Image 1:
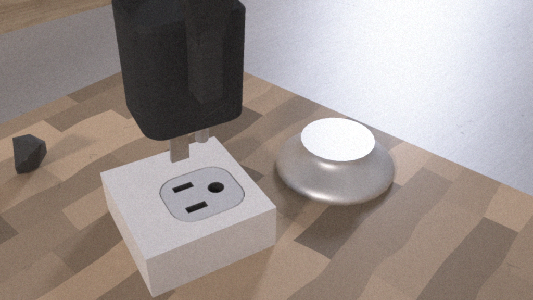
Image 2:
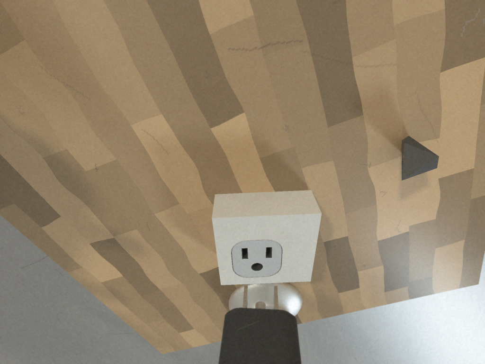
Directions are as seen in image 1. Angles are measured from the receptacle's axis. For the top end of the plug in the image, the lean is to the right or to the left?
right
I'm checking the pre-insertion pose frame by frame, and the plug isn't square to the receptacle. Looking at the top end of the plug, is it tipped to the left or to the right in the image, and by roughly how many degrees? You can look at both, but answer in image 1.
To the right, about 2°
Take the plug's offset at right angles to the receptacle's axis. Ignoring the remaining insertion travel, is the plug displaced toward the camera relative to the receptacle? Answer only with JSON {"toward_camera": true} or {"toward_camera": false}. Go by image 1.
{"toward_camera": true}
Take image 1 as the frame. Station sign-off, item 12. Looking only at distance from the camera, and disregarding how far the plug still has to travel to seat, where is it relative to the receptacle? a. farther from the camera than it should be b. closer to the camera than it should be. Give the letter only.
b
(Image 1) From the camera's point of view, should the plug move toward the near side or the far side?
Toward the far side.
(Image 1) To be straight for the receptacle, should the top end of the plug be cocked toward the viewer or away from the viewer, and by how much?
Away from the viewer, 5°
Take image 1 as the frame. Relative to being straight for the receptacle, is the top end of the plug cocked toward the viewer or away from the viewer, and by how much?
Toward the viewer, 5°
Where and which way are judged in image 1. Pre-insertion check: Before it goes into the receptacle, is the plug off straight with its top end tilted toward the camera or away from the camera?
Its top end is tilted 5° toward the camera.
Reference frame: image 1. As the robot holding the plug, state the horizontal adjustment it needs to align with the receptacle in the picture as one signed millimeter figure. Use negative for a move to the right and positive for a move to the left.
-4 mm
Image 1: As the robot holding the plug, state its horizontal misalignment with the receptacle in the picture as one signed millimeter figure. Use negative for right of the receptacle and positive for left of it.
+4 mm
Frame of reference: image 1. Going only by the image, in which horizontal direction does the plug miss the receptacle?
Leftward
